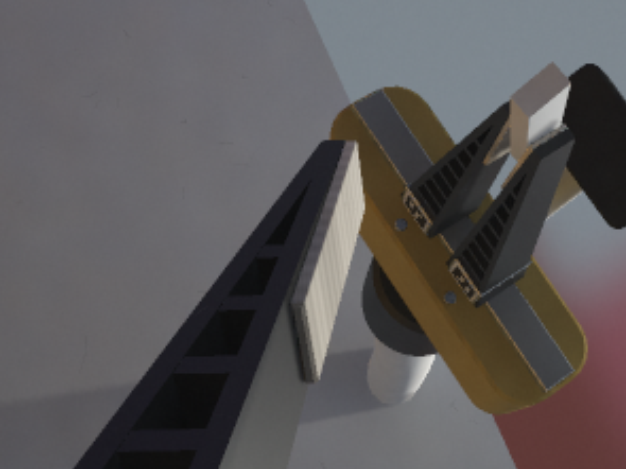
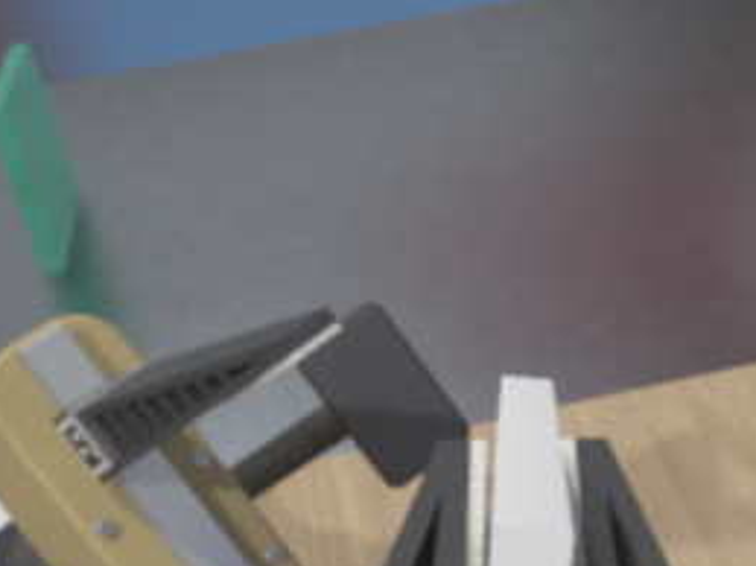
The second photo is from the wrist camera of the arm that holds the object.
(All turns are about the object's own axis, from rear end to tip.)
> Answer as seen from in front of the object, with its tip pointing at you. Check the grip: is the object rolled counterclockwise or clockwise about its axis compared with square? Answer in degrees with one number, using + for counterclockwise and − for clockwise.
6

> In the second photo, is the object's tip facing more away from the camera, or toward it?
away

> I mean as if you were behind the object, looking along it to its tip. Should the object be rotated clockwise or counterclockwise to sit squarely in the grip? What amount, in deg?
6 degrees counterclockwise
